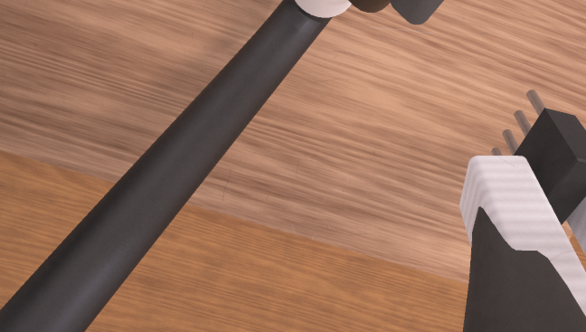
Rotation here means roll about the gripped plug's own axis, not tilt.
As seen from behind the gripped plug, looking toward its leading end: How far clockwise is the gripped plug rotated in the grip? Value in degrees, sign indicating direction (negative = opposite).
15
